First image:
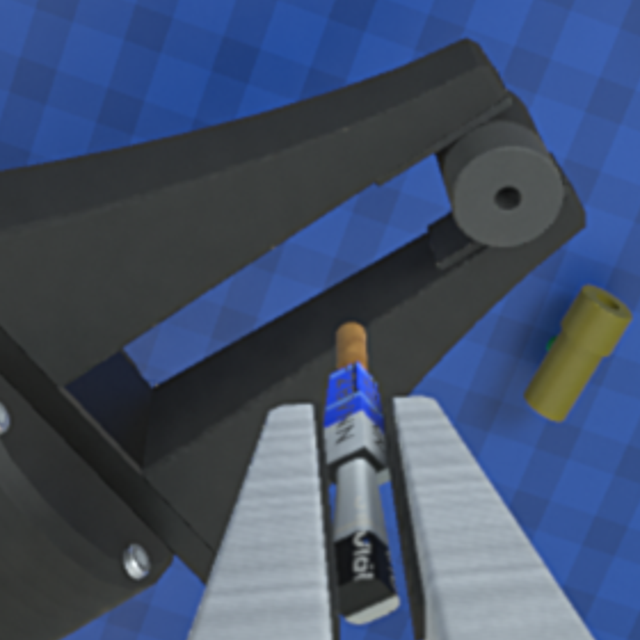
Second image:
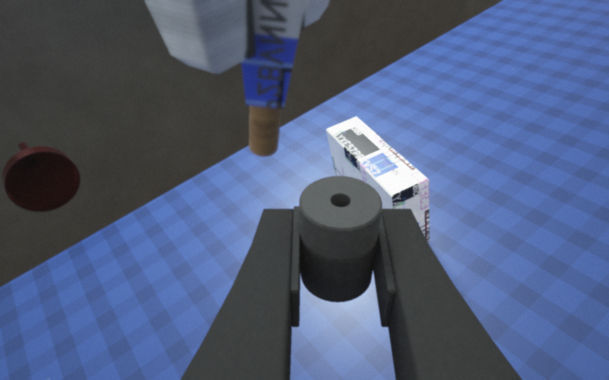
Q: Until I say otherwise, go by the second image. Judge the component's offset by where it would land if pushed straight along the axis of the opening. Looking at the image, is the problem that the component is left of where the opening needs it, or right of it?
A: It's left of it.

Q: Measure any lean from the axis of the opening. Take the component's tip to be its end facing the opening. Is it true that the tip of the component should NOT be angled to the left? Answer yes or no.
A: yes

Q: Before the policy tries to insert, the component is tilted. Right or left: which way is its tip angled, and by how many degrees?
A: Left, 7 degrees

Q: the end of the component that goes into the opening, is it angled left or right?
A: left

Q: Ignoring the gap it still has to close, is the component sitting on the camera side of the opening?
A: Yes

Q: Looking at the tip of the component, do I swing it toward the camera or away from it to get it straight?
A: Toward
